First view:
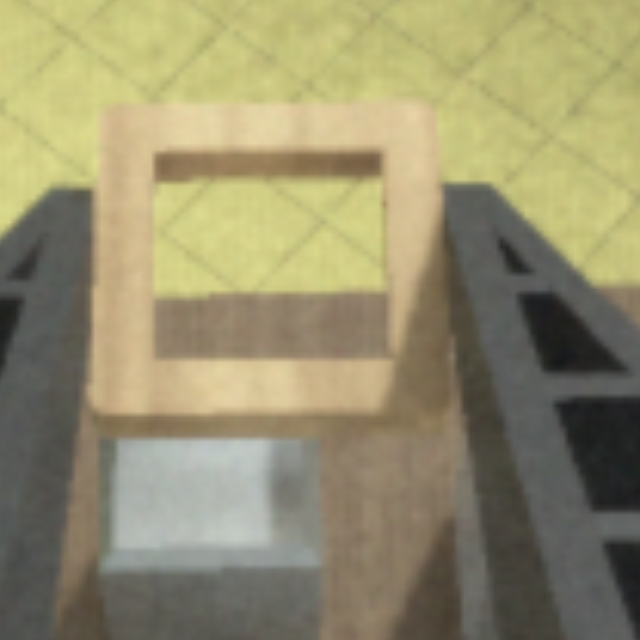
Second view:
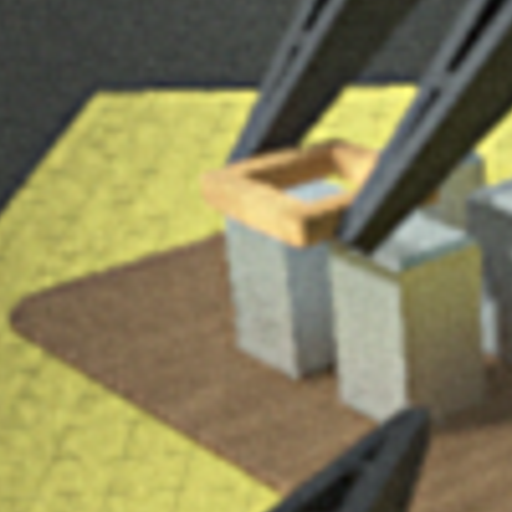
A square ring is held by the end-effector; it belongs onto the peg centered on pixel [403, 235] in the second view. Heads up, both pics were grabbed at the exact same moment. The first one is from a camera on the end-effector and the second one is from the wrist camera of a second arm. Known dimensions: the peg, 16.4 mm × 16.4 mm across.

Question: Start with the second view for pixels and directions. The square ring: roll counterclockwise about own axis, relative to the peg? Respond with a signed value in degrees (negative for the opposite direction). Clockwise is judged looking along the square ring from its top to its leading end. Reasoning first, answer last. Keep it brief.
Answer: Across its leading end, its midline runs from (250, 226) to (389, 183)
Matched to the peg, that would run from (250, 227) to (389, 183)
So it's rolled about 1° clockwise
=> -1

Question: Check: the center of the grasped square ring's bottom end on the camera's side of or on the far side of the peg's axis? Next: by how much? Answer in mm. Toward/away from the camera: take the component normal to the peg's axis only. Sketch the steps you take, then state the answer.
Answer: The second view: leading end at (322, 204), peg at (403, 235)
The first view: leading end at (269, 281), peg at (208, 457)
Let g be the gap along the axis, d the offset away from the second view's camera, and s the offset to the right in the second view
s ≈ -11.8 mm
In the second view it looks 5.2 mm out along the axis: 0.93 g + 0.37 d + 0.01 s = 5.2
In the first view it looks 5.4 mm across the axis (right is positive): 0.76 d - 0.65 s = 5.4
Solving: g = 6.9 mm, d = -3.0 mm
=> 3.0 mm to the camera's side

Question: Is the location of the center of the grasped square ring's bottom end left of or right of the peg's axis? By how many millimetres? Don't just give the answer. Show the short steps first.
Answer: Leading end at (322, 204), peg at (403, 235)
Gap along the axis ≈ 6.9 mm
Pushed straight on, it lands at (326, 247)
Its miss has a component of 78.1 px left
Scale that way ≈ 6.64 px/mm
Offset = 78.1 / 6.64 = 11.8 mm
=> 11.8 mm left

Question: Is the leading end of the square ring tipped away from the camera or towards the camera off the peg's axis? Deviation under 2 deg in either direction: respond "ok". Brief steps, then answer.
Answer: If it were straight, the square ring would be seen about 70° from end-on
It's seen about 70° from end-on
Its top leans 70 - 70 = 0°
=> ok

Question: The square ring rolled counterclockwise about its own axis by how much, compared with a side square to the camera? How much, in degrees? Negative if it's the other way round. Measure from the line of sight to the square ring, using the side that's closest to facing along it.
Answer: 35

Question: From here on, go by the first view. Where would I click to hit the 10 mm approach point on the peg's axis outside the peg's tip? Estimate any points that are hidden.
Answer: (205, 402)

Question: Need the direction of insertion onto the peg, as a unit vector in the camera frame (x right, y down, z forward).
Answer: [0.03, 0.54, 0.84]

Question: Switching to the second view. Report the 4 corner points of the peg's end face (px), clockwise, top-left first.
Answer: (339, 236), (408, 212), (467, 234), (398, 260)

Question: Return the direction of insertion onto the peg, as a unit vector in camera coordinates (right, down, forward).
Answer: [-0.01, 0.91, 0.42]

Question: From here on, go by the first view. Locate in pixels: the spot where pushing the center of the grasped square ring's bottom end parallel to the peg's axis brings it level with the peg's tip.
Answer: (270, 321)
